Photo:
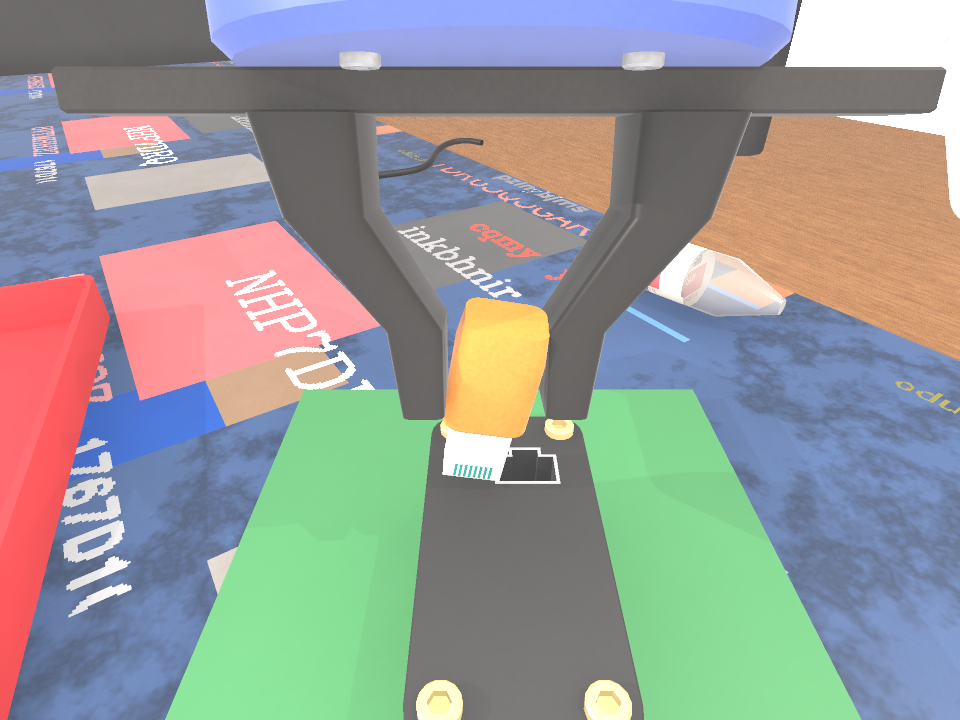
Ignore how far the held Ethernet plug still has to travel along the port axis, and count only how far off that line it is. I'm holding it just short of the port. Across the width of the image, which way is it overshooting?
To the left.

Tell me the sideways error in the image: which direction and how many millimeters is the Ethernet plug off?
Left, 11.7 mm

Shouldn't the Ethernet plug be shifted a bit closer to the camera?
No

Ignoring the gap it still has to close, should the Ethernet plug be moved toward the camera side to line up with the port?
No

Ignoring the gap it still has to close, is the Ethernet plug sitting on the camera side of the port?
Yes

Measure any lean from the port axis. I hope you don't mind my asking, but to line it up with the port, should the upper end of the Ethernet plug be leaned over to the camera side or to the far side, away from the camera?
Far side

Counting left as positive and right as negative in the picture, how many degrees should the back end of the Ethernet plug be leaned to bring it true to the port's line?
10°
